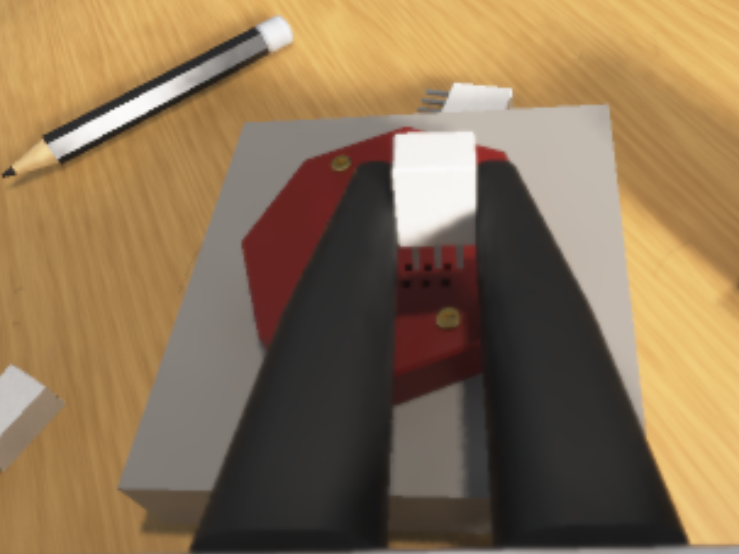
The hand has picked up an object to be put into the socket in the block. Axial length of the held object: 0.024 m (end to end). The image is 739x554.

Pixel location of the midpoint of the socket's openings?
[426, 274]
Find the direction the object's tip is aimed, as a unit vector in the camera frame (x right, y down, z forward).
[0.02, 0.72, 0.69]
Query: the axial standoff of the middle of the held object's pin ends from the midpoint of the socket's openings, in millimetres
9.6
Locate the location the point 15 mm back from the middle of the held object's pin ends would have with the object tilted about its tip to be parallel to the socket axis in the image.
[424, 199]
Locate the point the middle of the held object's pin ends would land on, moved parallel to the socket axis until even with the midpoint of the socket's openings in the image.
[445, 290]
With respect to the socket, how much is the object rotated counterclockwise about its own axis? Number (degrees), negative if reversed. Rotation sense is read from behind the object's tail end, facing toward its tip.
5
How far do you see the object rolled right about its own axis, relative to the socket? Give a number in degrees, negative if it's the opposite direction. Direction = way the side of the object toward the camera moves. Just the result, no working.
5
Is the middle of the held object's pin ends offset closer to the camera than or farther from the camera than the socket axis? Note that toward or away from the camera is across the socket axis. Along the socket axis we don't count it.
Closer
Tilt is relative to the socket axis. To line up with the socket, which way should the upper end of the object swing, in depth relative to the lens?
Toward the lens
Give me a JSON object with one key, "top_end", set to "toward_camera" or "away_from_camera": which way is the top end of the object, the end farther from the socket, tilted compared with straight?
{"top_end": "away_from_camera"}
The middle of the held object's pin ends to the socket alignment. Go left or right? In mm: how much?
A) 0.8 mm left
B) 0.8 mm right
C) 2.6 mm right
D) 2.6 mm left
D
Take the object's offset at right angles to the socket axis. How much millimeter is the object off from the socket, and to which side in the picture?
2.6 mm to the right
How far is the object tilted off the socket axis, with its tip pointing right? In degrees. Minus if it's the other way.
-7
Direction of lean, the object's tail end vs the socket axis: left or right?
Right
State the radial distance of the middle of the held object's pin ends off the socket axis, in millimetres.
4.8
